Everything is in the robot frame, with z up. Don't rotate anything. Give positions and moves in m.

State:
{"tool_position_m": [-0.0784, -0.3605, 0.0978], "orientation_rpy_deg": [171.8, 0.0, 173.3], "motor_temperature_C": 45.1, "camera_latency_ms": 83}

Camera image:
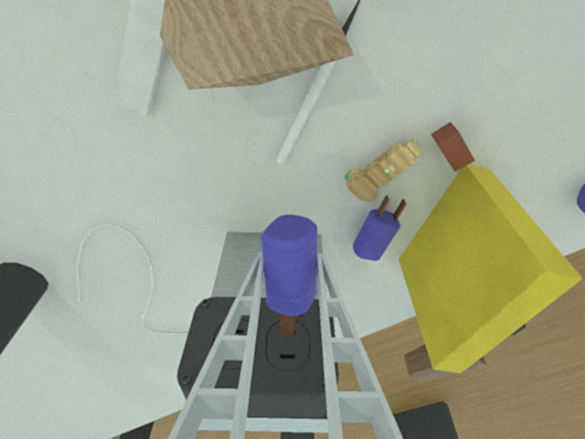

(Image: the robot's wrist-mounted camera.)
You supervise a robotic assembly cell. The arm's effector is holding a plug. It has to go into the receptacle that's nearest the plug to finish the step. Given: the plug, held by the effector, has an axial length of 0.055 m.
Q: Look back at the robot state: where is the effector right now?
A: [-0.0784, -0.3605, 0.0978]
